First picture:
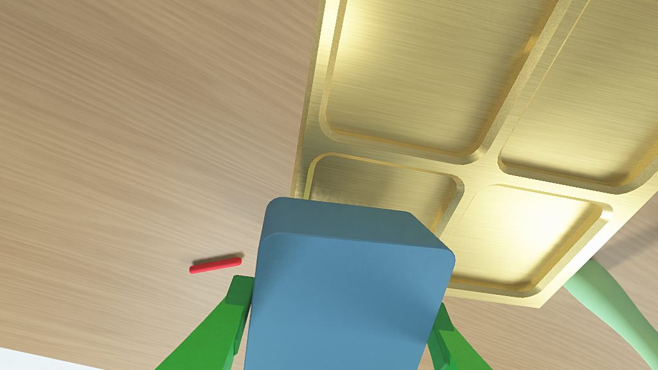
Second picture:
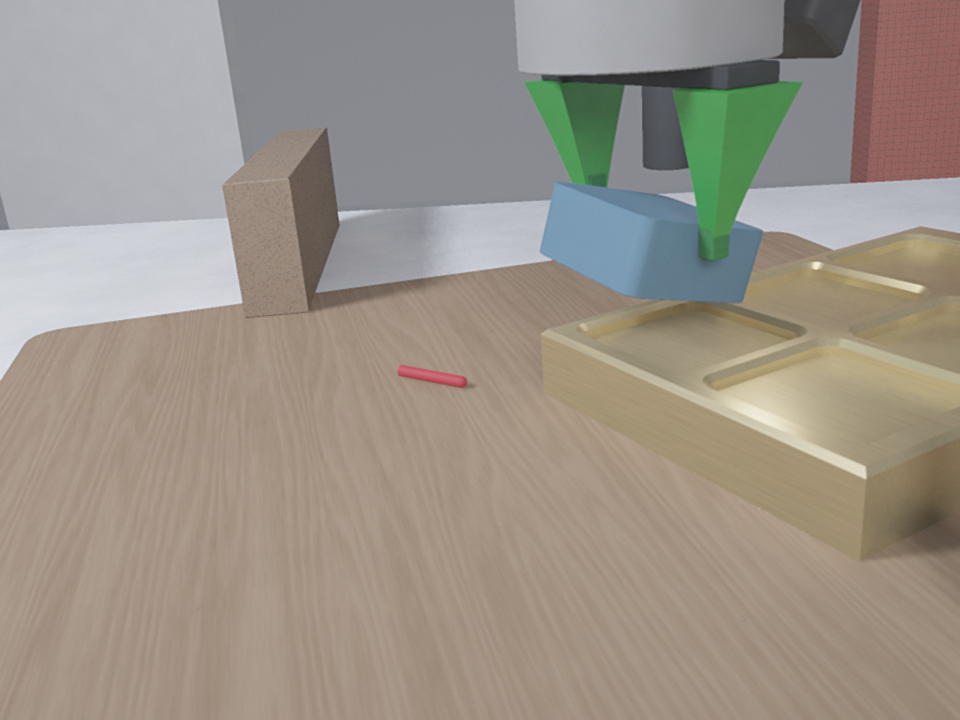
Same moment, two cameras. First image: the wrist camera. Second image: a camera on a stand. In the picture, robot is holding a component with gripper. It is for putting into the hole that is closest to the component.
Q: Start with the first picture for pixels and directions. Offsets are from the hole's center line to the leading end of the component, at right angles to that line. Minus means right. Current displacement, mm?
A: 15.9 mm
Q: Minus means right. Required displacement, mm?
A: -15.9 mm
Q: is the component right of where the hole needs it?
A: no
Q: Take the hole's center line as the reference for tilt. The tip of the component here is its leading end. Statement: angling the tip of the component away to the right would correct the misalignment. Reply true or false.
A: true
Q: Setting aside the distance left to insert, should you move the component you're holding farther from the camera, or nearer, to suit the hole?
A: Nearer
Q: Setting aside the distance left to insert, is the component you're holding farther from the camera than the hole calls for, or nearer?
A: Farther
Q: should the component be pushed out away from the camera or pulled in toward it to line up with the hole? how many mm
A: pulled in toward the camera, 3.9 mm
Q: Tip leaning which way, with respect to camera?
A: Away from the camera.
